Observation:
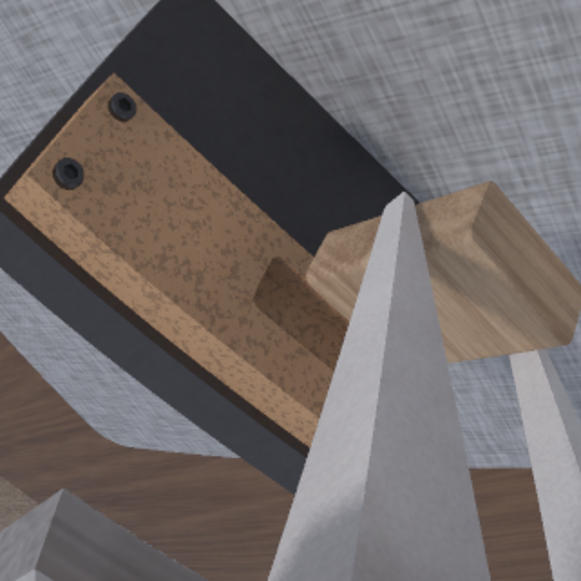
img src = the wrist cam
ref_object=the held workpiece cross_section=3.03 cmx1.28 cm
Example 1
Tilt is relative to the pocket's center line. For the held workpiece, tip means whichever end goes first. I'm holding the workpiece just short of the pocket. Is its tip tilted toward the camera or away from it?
Away from the camera.
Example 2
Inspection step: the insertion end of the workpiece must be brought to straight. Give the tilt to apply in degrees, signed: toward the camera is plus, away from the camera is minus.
4.3°
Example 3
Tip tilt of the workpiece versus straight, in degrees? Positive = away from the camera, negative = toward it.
+4.3°
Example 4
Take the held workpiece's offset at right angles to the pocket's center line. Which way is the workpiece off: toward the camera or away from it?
Away from the camera, 1 mm.
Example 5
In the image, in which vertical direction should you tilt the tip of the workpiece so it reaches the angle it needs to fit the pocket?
Down
